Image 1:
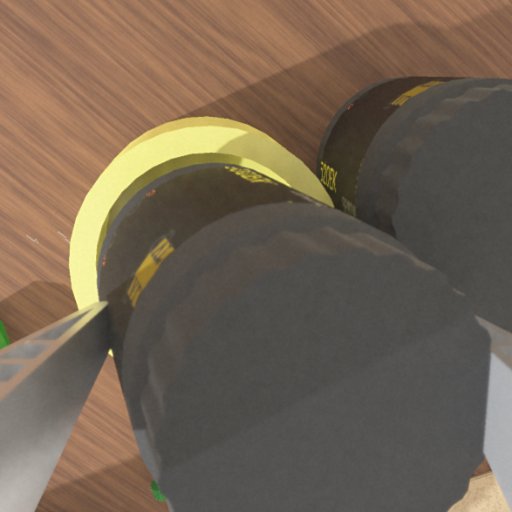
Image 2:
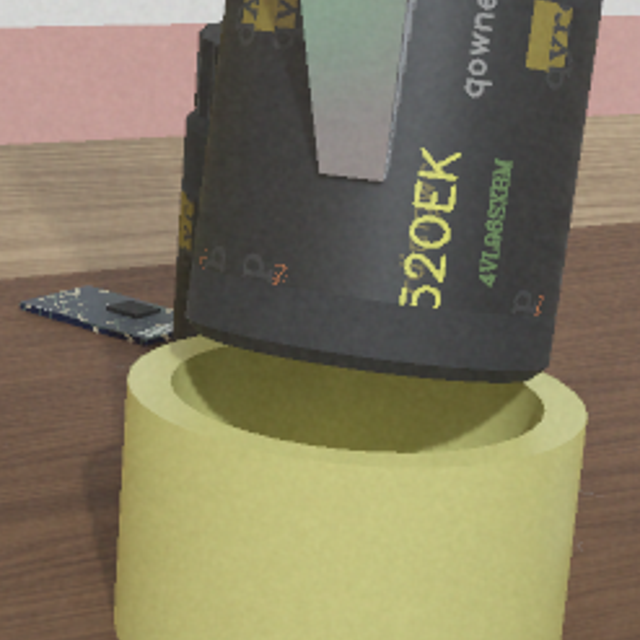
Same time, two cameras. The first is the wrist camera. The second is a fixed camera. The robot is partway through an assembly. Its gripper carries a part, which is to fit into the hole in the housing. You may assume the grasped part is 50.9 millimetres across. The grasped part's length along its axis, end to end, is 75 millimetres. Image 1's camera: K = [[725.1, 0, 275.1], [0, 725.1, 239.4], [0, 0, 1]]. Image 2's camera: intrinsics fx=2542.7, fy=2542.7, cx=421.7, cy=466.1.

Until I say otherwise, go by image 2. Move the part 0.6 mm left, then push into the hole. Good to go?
Not yet. Tilt the part's back end 3° left and 11° toward the camera, pivoting on its leading end. Then make that move, and guide it straight in.
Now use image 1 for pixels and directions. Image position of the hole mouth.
(210, 264)
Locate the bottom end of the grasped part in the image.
(211, 273)
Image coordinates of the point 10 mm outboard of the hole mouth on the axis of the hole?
(211, 276)
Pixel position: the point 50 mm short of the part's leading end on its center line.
(280, 356)
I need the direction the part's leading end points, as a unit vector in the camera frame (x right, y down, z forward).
[-0.31, -0.23, 0.92]
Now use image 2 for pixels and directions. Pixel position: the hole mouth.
(358, 391)
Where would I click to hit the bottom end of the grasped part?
(365, 353)
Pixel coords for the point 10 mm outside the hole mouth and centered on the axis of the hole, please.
(364, 323)
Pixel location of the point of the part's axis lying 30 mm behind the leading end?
(395, 138)
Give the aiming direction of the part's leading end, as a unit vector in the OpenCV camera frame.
[-0.14, 0.98, 0.14]
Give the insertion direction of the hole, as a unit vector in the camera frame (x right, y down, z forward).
[-0.09, 0.94, 0.32]
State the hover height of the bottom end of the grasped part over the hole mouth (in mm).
5.6 mm
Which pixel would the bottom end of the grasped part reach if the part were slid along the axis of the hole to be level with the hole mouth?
(362, 392)
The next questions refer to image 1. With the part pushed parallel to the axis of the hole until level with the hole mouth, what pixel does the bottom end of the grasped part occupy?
(210, 267)
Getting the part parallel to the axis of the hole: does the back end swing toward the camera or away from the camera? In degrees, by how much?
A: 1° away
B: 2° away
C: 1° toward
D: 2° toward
D
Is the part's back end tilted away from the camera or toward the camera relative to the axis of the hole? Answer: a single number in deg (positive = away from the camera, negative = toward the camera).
2
